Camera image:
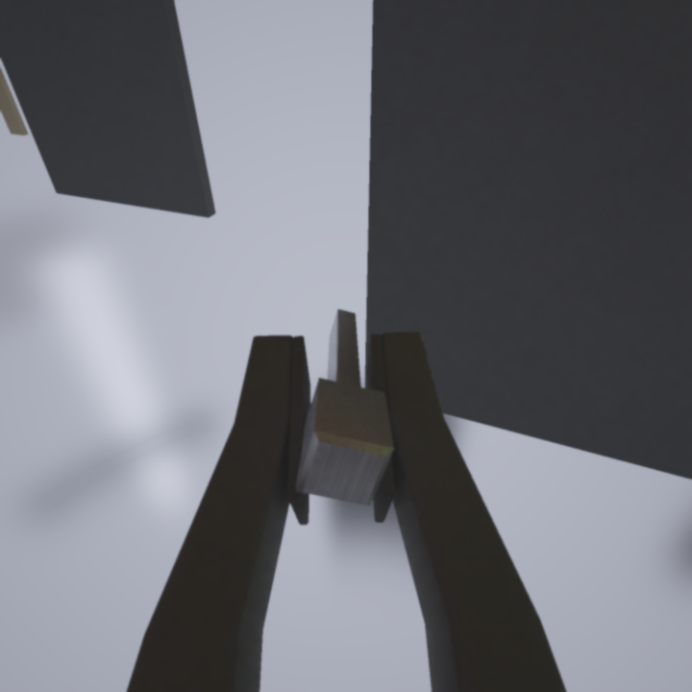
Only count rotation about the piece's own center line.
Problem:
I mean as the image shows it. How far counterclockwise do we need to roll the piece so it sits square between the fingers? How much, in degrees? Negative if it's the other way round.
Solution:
16

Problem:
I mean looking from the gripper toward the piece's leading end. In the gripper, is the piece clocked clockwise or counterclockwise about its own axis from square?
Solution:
clockwise
